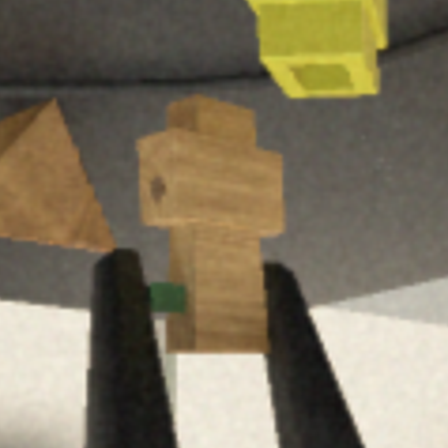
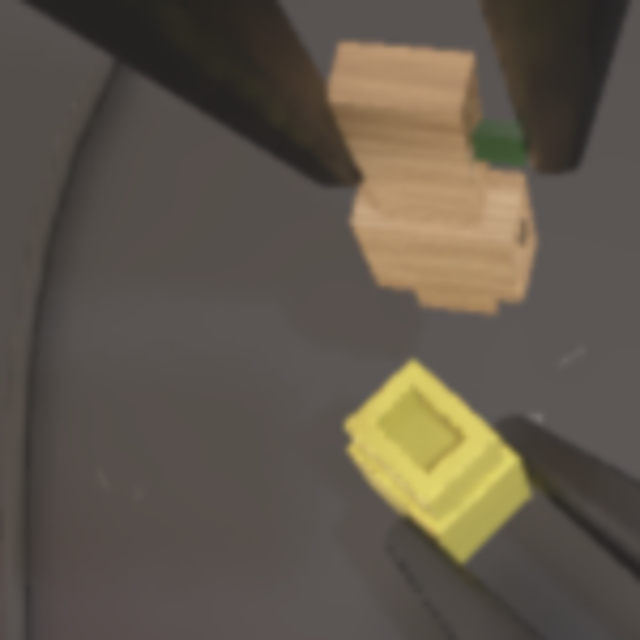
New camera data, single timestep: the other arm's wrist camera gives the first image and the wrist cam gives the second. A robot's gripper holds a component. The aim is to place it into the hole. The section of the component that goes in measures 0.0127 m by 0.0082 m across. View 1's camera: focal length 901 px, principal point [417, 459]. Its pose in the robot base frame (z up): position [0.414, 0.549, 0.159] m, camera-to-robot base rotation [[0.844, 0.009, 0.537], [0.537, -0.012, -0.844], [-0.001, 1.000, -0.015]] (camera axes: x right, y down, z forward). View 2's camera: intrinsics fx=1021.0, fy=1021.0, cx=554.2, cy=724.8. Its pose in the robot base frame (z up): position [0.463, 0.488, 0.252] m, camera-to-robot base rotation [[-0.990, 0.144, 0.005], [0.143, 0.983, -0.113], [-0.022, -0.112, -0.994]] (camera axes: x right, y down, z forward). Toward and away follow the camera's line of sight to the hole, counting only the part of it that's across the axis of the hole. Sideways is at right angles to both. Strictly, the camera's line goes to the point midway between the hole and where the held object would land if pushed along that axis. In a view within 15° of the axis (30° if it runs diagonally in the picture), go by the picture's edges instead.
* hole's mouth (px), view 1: [322, 78]
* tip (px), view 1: [211, 107]
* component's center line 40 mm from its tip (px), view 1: [218, 336]
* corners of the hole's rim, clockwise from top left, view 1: [286, 66], [343, 63], [355, 89], [303, 91]
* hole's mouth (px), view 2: [419, 429]
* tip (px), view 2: [464, 287]
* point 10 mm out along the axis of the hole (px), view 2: [403, 397]
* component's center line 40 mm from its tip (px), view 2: [405, 96]
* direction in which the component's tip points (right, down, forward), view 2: [0.10, 0.18, 0.98]
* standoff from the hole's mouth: 0.3 mm
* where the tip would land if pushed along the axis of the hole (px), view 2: [464, 289]
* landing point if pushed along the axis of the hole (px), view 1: [211, 105]

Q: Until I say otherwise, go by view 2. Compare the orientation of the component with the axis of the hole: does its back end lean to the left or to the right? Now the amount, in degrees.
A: 0°

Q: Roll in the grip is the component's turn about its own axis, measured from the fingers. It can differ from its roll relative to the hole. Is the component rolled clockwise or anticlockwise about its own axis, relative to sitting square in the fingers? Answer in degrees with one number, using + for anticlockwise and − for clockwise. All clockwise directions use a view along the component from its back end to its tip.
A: -10

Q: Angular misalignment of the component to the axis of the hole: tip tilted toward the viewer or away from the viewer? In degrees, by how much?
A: away, 1°

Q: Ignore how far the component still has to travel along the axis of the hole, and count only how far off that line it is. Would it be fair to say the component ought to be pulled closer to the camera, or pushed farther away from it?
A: pulled

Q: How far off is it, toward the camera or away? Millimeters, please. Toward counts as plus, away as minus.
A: -20.2 mm

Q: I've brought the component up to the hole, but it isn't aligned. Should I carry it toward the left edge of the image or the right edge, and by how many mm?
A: The left edge, 15.2 mm

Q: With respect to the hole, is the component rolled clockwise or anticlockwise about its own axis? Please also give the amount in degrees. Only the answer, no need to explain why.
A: anticlockwise, 35°

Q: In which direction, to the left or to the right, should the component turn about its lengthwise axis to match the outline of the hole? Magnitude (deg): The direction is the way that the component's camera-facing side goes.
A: left, 35°
